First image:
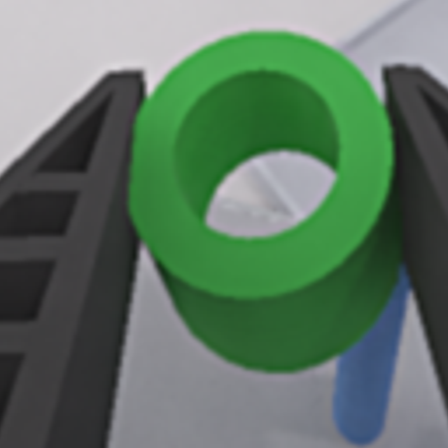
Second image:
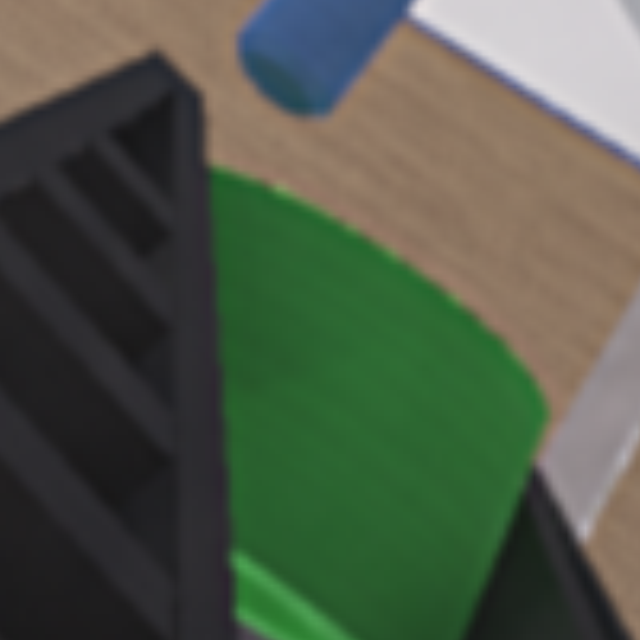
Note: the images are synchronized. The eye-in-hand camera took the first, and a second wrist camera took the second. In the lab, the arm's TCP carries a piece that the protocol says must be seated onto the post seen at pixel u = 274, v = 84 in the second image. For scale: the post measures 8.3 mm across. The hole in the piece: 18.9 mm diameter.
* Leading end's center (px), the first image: [280, 228]

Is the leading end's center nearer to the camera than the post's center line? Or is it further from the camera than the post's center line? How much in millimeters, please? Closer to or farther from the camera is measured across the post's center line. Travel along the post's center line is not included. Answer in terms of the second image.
Further, 5.2 mm
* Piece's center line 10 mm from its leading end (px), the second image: [267, 437]
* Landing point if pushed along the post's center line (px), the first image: [279, 253]
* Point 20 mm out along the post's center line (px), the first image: [393, 173]

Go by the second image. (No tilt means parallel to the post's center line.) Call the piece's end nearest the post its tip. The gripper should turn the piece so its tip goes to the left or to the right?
So the tip goes to the right.

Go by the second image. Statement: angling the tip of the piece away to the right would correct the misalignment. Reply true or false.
true
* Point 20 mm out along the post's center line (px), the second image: [82, 324]
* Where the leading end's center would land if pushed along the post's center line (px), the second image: [390, 221]
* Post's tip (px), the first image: [380, 260]

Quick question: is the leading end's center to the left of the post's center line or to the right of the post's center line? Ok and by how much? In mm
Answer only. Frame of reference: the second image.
Right, 11.5 mm

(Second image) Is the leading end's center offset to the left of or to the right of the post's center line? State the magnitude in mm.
Right, 11.5 mm
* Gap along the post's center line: 6.1 mm
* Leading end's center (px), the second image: [340, 293]

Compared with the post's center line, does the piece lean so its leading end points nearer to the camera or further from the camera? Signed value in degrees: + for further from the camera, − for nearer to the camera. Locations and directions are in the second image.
-3

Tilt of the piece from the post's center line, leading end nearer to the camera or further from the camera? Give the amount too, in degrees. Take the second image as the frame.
Nearer, 3 deg
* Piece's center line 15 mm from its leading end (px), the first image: [260, 161]
